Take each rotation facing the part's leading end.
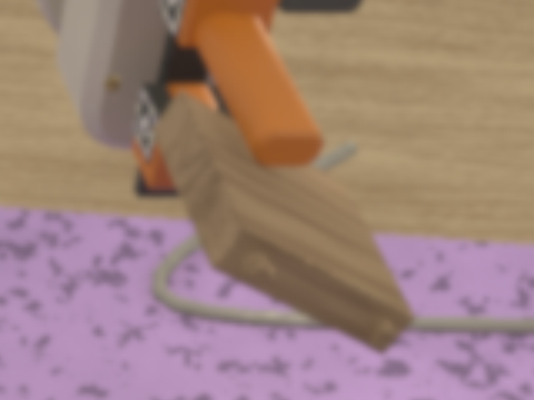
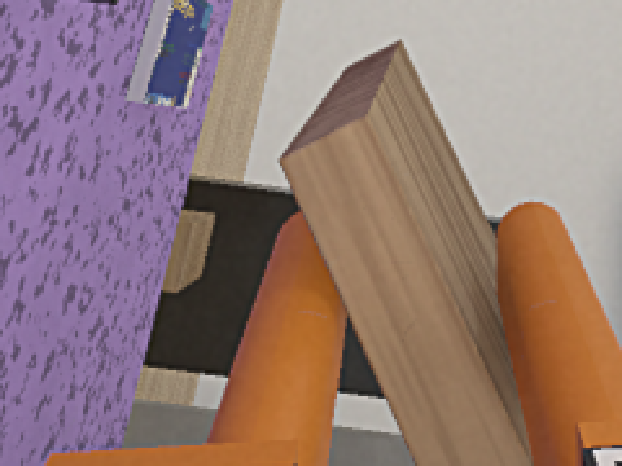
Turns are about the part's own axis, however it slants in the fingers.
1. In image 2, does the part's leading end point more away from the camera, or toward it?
away
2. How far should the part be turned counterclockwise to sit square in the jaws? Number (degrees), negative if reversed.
26.4
